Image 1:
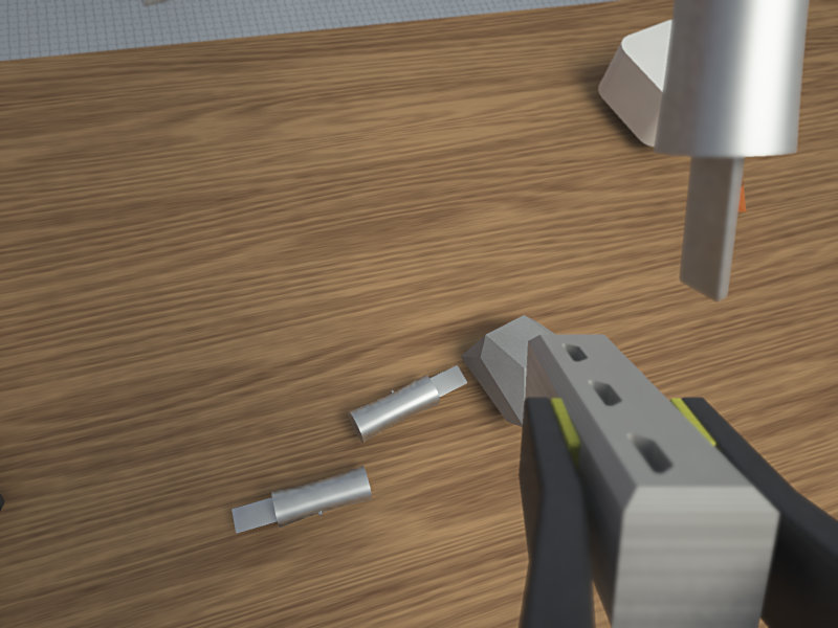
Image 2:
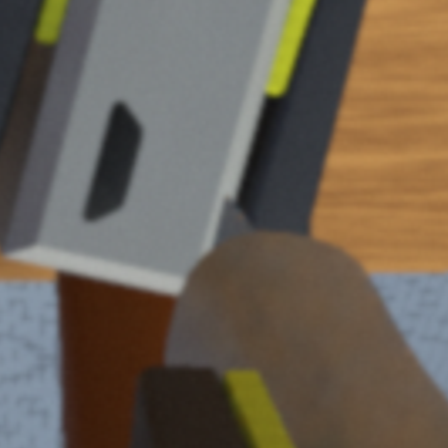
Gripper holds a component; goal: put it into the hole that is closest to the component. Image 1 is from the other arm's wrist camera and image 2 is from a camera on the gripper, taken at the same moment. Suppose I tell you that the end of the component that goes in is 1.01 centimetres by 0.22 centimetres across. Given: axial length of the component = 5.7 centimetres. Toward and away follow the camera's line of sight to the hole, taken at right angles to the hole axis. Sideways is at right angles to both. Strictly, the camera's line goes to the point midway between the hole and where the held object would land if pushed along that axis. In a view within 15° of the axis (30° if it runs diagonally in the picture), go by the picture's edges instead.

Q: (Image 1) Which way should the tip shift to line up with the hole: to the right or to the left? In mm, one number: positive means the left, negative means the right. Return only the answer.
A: 4.0

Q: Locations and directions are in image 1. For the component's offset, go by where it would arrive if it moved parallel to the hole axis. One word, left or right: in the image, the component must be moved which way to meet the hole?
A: left

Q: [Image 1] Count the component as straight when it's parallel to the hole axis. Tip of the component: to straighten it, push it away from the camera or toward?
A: Toward

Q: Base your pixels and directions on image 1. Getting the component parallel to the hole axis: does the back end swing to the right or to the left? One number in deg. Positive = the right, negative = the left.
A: 1

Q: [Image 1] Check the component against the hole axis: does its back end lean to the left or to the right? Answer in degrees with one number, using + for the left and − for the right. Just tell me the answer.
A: 1
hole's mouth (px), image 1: (651, 452)
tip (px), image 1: (705, 290)
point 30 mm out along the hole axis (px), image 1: (676, 235)
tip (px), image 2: (223, 258)
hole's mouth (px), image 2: (115, 164)
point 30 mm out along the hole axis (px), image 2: (194, 263)
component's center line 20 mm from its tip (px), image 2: (282, 355)
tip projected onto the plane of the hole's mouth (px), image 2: (158, 183)
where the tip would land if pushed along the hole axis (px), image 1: (683, 455)
